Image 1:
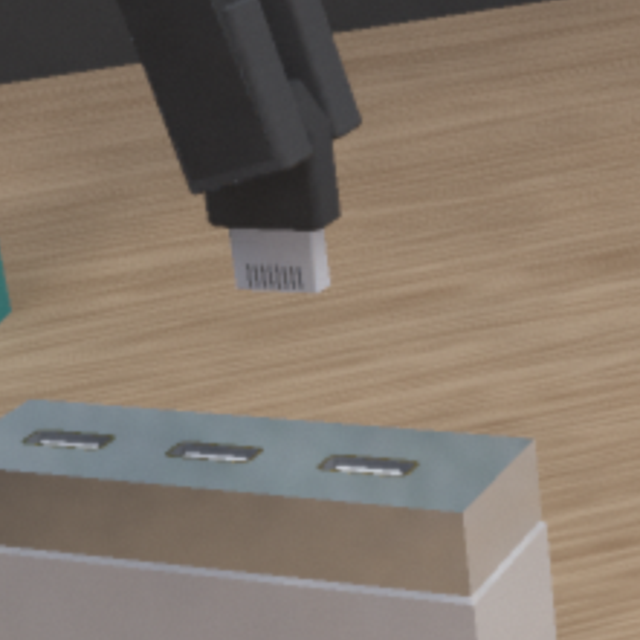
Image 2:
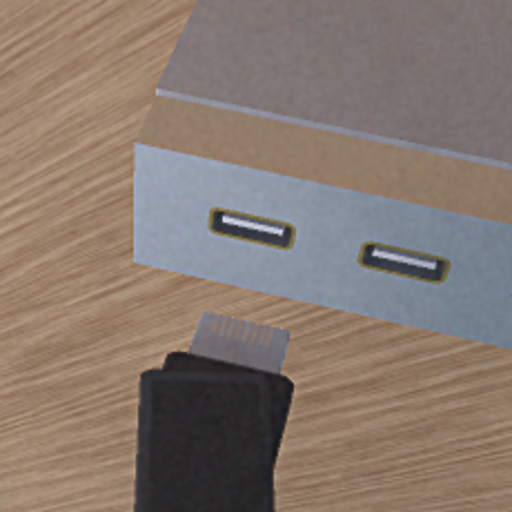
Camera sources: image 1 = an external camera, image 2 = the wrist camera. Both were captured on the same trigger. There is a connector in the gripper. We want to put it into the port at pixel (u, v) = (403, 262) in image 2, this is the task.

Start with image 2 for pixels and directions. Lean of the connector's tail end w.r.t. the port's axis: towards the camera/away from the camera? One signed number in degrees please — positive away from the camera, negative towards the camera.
0
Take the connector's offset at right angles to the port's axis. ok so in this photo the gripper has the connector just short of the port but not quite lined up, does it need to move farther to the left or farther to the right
farther to the right
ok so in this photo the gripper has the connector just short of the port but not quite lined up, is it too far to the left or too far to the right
too far to the left
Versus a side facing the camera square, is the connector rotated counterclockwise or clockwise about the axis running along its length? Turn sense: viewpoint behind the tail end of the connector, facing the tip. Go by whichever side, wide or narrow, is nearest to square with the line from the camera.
counterclockwise
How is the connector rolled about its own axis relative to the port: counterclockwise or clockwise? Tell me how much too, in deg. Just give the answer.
counterclockwise, 1°
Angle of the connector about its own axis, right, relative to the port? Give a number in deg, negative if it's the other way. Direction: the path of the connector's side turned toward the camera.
-1
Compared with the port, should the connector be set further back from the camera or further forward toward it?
Further back
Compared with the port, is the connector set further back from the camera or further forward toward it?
Further forward
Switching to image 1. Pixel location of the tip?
(283, 287)
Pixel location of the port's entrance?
(213, 452)
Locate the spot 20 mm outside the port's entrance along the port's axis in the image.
(195, 330)
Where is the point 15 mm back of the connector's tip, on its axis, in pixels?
(269, 184)
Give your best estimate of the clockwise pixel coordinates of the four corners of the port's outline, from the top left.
(166, 454), (182, 442), (261, 449), (245, 461)
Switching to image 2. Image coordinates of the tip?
(244, 329)
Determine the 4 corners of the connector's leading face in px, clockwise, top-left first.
(201, 309), (291, 329), (287, 348), (200, 328)
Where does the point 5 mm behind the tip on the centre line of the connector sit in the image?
(237, 354)
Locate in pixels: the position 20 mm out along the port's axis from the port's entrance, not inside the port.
(386, 348)
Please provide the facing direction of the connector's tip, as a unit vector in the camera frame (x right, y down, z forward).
[0.25, -0.78, 0.58]
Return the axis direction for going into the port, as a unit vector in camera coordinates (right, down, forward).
[0.25, -0.78, 0.58]
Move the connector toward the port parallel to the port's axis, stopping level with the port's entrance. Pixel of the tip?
(286, 193)
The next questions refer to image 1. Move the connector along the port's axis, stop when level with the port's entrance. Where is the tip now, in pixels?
(310, 487)
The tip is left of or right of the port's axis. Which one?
right
